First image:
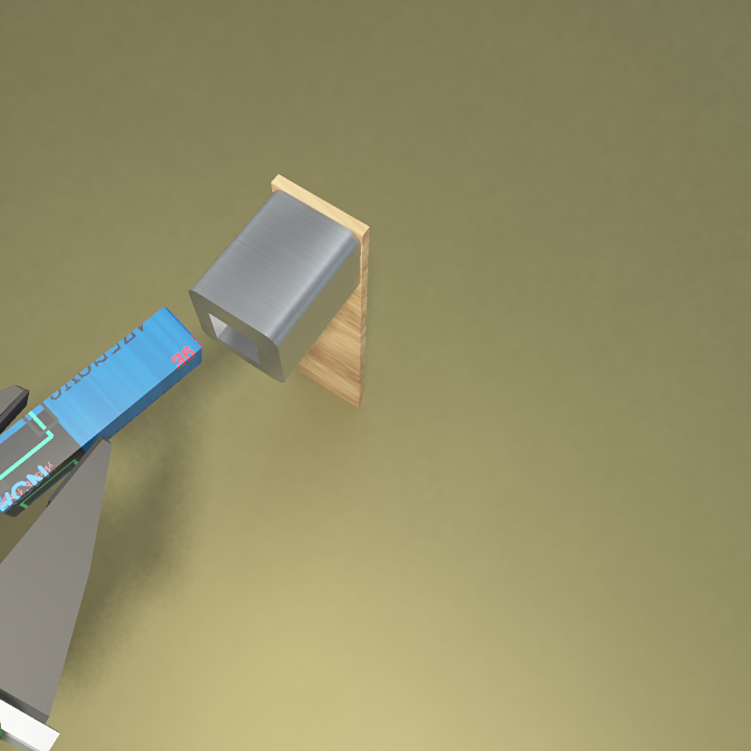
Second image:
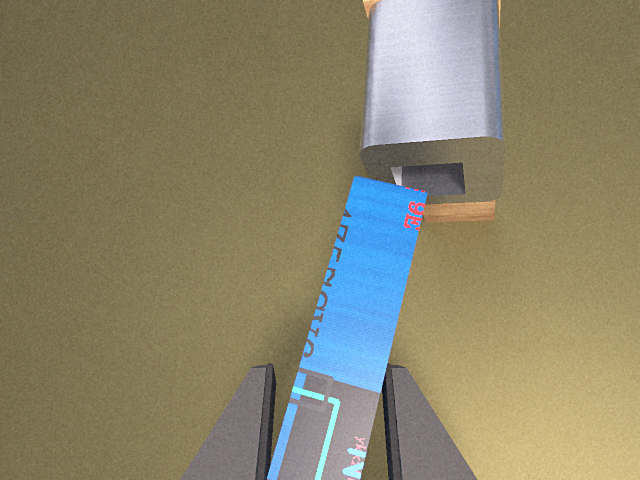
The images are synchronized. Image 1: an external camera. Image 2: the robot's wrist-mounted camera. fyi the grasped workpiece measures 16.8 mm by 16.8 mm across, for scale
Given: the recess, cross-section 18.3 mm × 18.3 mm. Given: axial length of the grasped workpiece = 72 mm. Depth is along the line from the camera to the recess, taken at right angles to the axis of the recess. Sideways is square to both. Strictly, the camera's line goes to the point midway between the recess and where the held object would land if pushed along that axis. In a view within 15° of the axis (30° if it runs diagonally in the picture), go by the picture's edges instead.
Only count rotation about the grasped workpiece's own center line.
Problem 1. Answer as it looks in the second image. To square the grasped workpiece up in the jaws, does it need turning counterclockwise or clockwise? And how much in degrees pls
clockwise, 3°

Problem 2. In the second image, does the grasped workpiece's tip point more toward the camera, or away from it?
away
